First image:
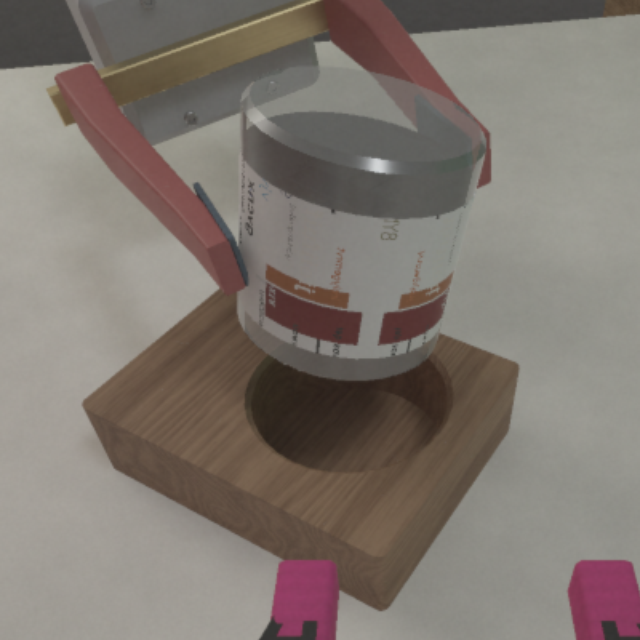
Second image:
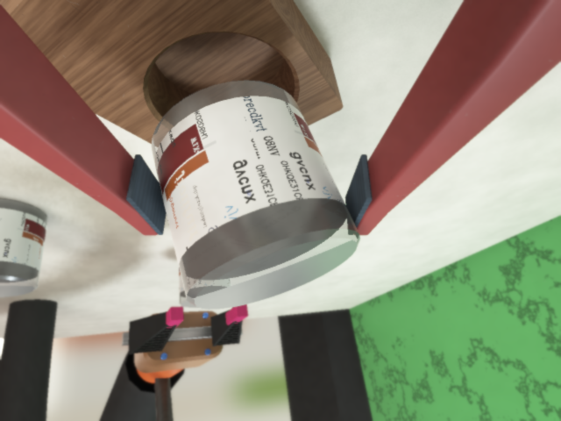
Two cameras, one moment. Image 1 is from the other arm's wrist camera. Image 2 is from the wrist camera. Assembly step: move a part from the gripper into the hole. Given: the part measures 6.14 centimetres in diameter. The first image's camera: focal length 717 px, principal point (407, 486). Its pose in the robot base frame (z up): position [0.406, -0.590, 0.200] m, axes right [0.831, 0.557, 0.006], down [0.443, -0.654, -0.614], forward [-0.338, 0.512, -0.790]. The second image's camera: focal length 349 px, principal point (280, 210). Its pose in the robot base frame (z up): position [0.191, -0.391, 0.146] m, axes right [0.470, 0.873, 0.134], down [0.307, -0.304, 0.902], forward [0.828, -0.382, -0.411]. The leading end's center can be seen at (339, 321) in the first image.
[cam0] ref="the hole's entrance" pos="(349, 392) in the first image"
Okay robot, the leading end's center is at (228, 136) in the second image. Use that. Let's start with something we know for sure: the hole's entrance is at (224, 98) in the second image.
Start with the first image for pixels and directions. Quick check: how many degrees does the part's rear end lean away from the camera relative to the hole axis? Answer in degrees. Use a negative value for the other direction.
5
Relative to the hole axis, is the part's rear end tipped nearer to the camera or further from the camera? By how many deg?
5 degrees further
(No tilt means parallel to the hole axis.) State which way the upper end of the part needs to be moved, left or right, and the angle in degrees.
Left, 11 degrees
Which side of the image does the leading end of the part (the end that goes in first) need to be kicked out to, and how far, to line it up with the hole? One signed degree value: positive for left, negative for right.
-11°
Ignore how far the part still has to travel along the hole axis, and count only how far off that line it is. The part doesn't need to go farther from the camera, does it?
No, it doesn't.
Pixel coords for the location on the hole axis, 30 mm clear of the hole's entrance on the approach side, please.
(343, 320)
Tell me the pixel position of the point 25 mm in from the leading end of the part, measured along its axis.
(349, 247)
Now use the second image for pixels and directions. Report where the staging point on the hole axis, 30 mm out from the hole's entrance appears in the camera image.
(229, 153)
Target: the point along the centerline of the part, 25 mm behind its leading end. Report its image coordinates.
(246, 187)
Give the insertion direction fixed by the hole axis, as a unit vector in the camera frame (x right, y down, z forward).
[-0.13, -0.90, 0.41]
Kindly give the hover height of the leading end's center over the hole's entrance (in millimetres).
25
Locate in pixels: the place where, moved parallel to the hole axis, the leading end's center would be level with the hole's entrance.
(224, 89)
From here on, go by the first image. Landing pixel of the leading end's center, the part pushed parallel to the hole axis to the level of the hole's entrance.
(344, 381)
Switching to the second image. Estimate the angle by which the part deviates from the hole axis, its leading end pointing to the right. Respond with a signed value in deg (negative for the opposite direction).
-12
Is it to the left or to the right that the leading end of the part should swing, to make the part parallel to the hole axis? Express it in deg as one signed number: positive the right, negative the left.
12
